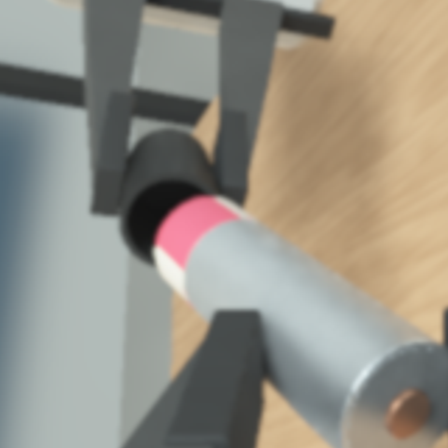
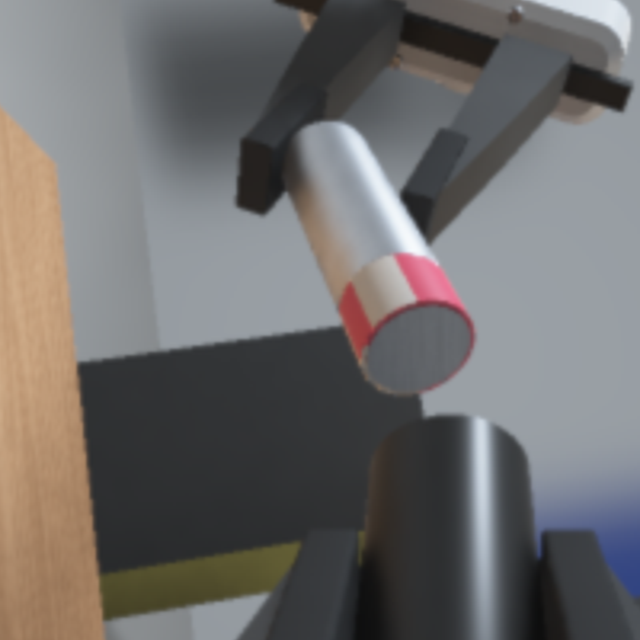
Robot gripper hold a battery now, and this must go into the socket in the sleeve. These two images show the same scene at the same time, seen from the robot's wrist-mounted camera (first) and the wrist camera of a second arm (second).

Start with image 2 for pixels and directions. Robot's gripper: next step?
Tilt the battery's back end 20 degrees right and 2 degrees away from the camera, pivoting on its tip. Move the battery 5.4 mm right and 4.3 mm away from the camera. Then guide it straight in.
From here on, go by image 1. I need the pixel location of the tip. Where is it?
[203, 244]
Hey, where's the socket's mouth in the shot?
[172, 221]
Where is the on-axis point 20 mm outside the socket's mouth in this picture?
[174, 251]
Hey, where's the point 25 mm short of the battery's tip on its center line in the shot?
[257, 289]
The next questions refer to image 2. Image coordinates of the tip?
[419, 350]
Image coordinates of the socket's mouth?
[449, 473]
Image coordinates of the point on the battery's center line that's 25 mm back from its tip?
[379, 271]
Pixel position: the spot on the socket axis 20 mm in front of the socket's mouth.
[449, 390]
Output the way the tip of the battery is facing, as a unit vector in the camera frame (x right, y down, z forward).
[0.33, 0.62, -0.71]
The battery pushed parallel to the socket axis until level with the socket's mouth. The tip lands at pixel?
[415, 453]
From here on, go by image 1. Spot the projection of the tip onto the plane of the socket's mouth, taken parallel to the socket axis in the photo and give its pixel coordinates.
[197, 207]
